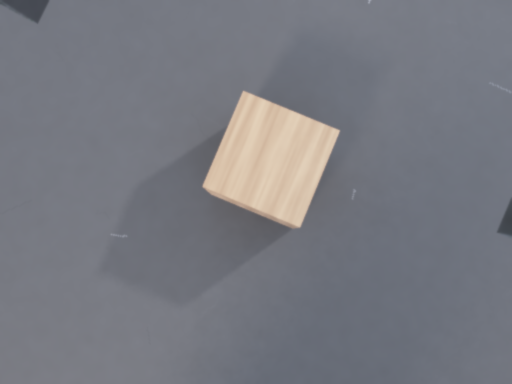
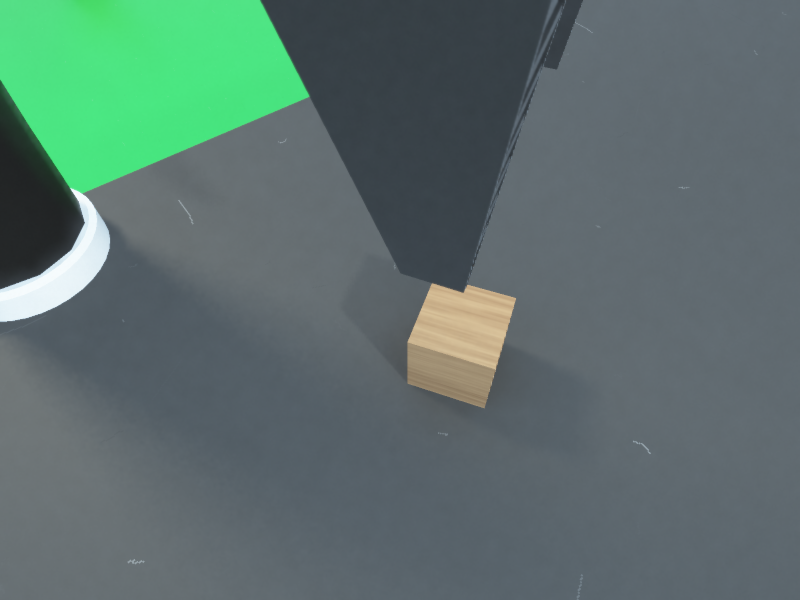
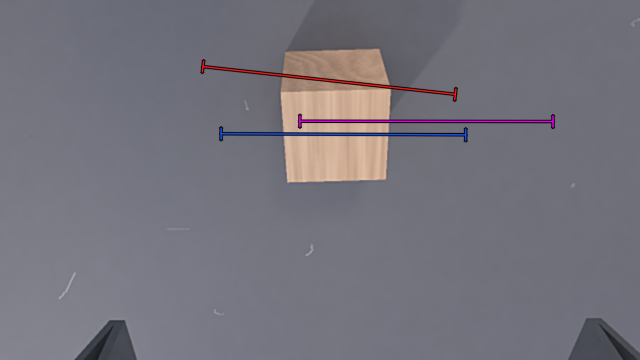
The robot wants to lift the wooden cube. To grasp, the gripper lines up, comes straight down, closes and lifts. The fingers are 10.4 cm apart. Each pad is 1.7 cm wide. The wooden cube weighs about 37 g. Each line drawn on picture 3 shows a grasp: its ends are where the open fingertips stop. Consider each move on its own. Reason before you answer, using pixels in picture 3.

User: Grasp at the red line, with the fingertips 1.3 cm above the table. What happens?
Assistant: Open fingertips: (202, 66) and (455, 94)
Way in: clear.
The fingers overlap it by 2.6 cm from their tips.
Width at the pads: 4.2 cm
Once gripped, the pads press on it head-on.
Weight: about 37 g
Center of mass: (334, 114), 1.4 cm horizontally from the middle of where it's gripped
The pads can hold that.
Answer: It's held firmly, and lifts cleanly.

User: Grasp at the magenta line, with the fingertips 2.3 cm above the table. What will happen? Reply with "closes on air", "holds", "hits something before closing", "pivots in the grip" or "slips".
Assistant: Open fingertips: (299, 121) and (553, 121)
Way in: a finger hits the wooden cube at (290, 160).
Answer: hits something before closing
